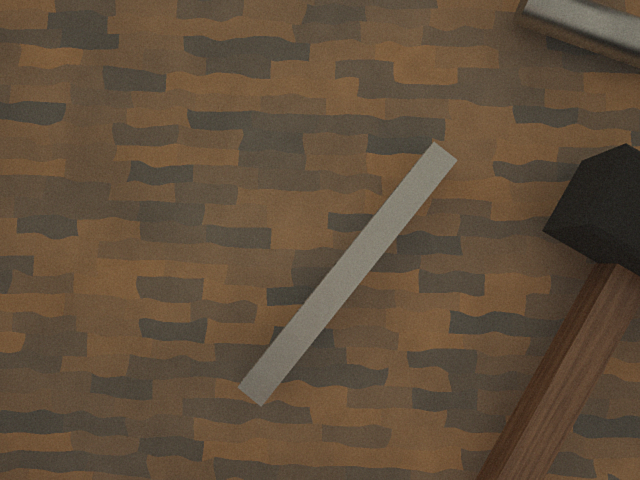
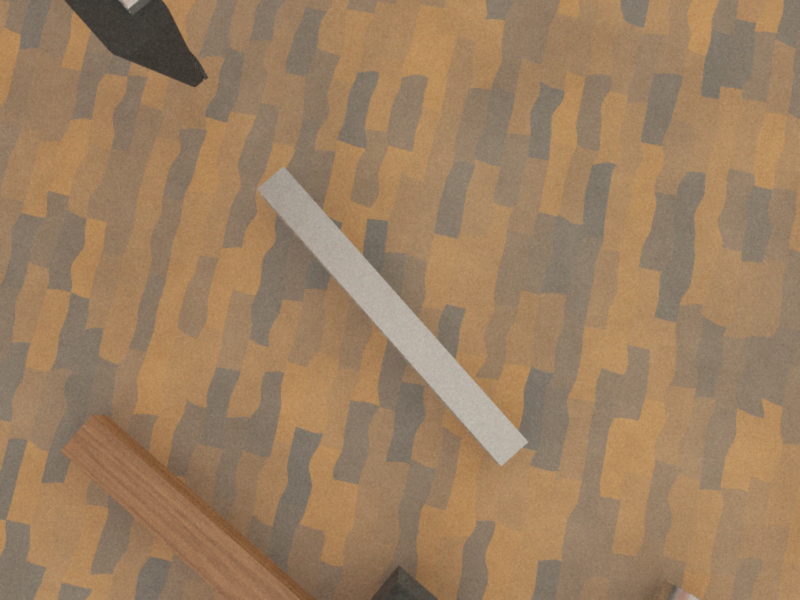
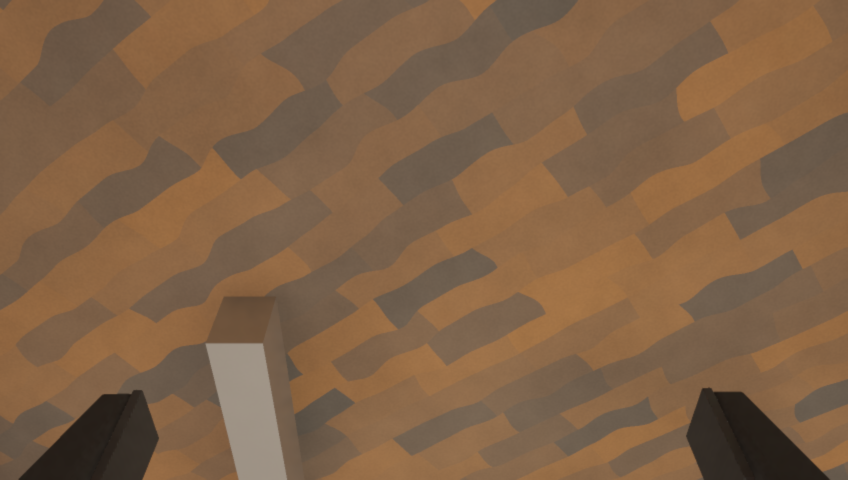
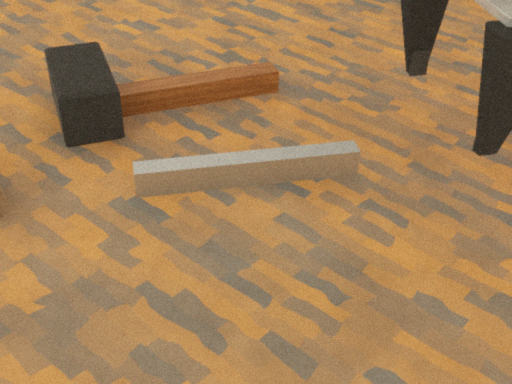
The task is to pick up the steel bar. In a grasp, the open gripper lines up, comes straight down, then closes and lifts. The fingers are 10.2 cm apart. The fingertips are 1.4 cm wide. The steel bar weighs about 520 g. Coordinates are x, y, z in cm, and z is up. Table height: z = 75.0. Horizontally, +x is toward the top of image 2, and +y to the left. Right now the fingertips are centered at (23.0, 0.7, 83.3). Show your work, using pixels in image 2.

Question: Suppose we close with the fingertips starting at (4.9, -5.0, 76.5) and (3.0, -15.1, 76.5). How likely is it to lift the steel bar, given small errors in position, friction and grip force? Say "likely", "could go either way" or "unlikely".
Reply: Open fingertips: (422, 416) and (633, 457)
Their height above the table: 1.5 cm
Way in: clear.
The fingers overlap it by 0.7 cm from their tips.
They only catch its edge, so the first finger pushes it aside.
Answer: unlikely
